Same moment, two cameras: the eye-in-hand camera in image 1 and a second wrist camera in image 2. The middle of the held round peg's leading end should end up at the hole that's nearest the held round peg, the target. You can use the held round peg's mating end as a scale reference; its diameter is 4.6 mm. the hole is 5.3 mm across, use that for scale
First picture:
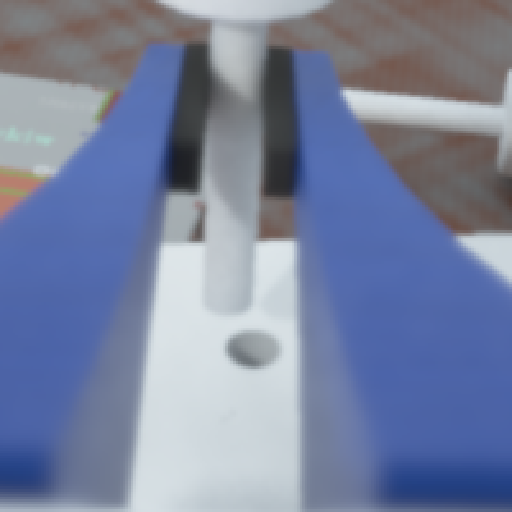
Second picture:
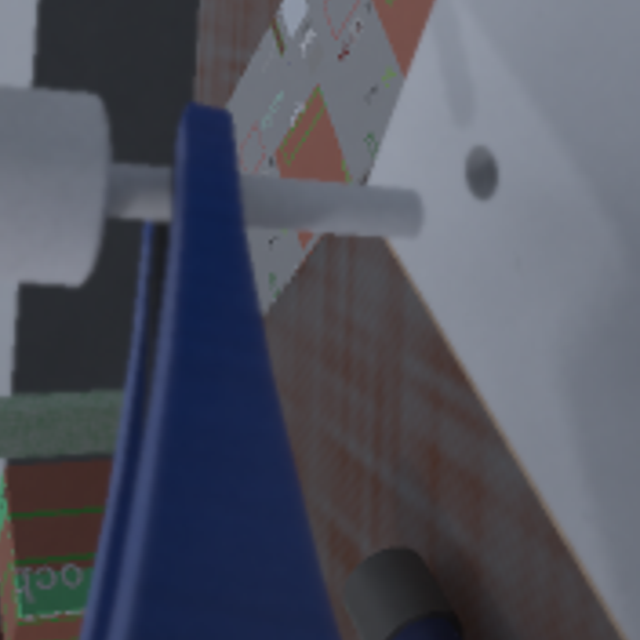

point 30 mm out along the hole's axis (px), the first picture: (269, 78)
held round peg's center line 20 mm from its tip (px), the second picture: (209, 197)
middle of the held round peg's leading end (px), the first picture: (227, 301)
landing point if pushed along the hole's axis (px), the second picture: (484, 214)
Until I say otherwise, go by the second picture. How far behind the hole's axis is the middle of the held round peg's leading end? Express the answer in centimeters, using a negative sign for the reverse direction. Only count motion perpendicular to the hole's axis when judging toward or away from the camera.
0.00
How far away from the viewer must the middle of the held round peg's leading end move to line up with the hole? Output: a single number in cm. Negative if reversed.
0.00
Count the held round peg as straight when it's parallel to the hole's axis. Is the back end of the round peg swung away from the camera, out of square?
Yes
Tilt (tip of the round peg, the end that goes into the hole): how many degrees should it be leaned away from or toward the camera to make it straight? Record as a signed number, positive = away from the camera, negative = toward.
4°
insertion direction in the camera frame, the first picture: [-0.08, 0.87, 0.49]
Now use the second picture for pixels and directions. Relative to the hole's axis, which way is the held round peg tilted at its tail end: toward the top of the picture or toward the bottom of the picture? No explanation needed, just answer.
up
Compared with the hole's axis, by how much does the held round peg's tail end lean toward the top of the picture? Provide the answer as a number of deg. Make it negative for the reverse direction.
+4
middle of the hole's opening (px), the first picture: (253, 348)
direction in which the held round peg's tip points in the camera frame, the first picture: [-0.07, 0.91, 0.41]
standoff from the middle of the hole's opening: 0.80 cm
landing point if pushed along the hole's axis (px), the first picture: (224, 368)
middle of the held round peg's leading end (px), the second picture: (411, 214)
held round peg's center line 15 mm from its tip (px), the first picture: (234, 155)
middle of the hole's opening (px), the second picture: (481, 172)
